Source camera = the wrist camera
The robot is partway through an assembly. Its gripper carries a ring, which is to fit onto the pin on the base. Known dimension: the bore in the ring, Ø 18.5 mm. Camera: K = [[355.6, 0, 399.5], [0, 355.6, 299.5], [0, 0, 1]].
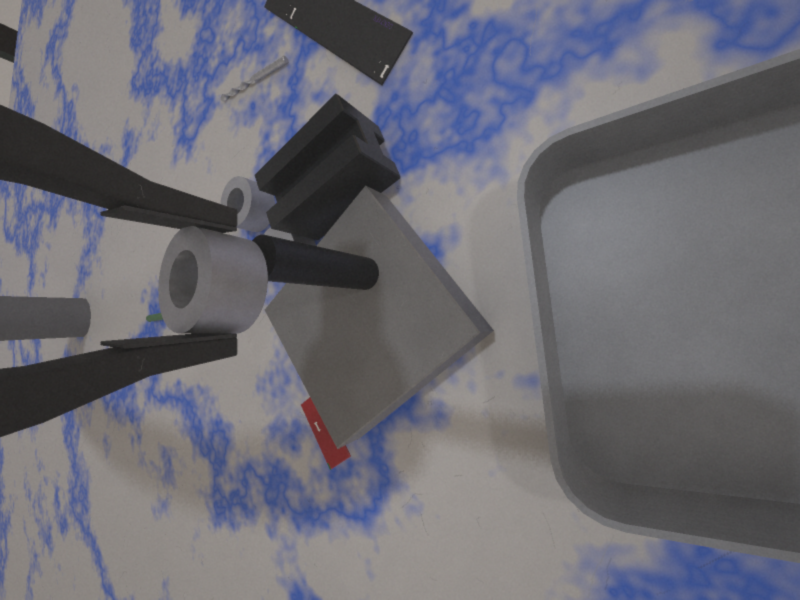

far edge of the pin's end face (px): (246, 256)
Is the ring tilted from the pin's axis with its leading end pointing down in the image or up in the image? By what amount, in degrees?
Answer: down, 3°
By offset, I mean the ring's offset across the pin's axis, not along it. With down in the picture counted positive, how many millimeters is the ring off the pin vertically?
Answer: 11 mm
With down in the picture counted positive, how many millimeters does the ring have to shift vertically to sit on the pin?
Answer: -11 mm
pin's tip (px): (260, 257)
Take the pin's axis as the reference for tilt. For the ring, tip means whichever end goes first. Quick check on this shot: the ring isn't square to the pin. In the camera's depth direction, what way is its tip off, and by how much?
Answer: Toward the camera, 3°
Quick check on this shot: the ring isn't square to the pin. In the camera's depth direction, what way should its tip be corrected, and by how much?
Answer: Away from the camera, 3°
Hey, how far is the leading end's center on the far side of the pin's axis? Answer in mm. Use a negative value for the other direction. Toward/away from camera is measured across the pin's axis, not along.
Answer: 7
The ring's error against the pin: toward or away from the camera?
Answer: Away
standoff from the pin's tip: 3 mm
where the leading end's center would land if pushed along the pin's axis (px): (245, 286)
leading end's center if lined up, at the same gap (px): (254, 256)
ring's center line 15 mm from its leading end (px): (195, 280)
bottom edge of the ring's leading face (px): (232, 332)
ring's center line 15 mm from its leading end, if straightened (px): (196, 282)
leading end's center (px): (238, 285)
